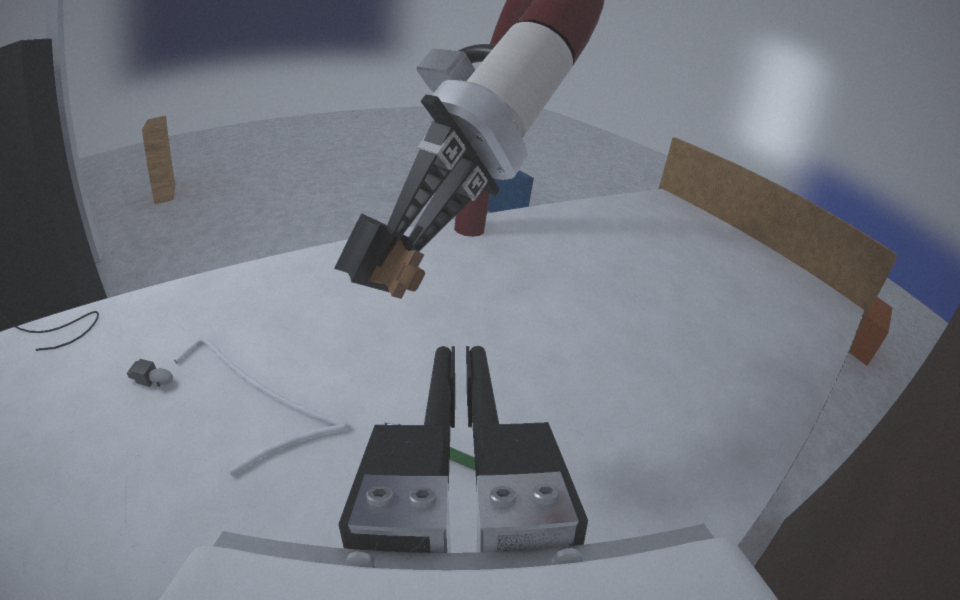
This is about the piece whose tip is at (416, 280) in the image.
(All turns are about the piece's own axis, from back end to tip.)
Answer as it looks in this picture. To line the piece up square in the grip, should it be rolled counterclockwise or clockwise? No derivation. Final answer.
clockwise
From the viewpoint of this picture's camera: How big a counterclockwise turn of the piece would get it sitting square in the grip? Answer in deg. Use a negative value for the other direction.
-10
